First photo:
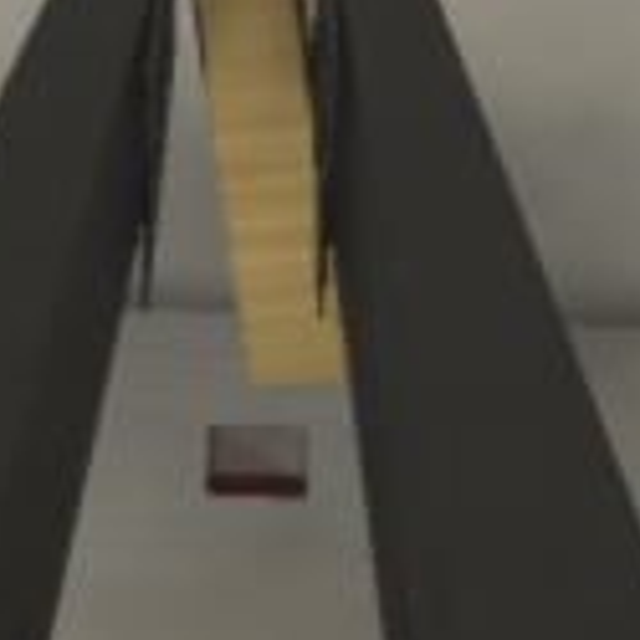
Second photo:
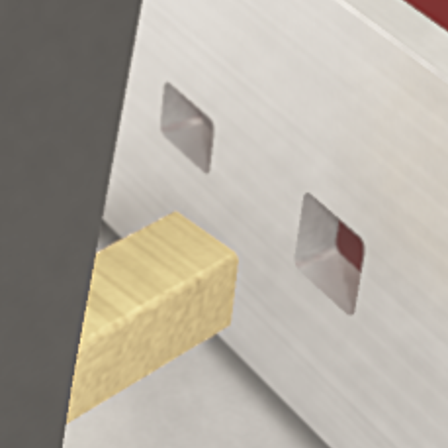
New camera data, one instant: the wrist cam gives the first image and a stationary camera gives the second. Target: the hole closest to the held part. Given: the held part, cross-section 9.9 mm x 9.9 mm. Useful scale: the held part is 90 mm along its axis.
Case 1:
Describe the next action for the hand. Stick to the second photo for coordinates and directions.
Tilt the held part's tail end 7 deg up in the image and 6 deg farther from the camera, pivoting on its tip. Move the held part 3.4 mm down in the image and 1.2 mm closer to the camera. Then slide it straight in.
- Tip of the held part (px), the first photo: [297, 349]
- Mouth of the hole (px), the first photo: [258, 460]
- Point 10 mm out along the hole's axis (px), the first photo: [262, 379]
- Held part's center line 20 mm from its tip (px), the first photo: [273, 174]
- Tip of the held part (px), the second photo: [201, 268]
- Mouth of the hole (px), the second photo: [328, 254]
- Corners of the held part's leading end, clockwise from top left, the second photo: [172, 208], [239, 255], [230, 329], [165, 281]
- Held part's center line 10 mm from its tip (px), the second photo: [131, 308]
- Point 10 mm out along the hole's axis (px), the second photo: [255, 283]
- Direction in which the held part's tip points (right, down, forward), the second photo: [0.71, -0.31, 0.63]
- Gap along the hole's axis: 14.8 mm
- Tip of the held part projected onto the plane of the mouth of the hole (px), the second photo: [311, 226]
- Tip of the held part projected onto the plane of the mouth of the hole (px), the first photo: [290, 472]

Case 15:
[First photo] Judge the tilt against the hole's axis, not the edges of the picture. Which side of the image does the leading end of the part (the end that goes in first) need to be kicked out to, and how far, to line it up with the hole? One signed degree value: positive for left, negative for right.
9°

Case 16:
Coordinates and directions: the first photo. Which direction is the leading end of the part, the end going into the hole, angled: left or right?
right

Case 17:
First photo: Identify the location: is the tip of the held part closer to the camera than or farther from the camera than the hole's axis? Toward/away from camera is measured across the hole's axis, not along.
Closer
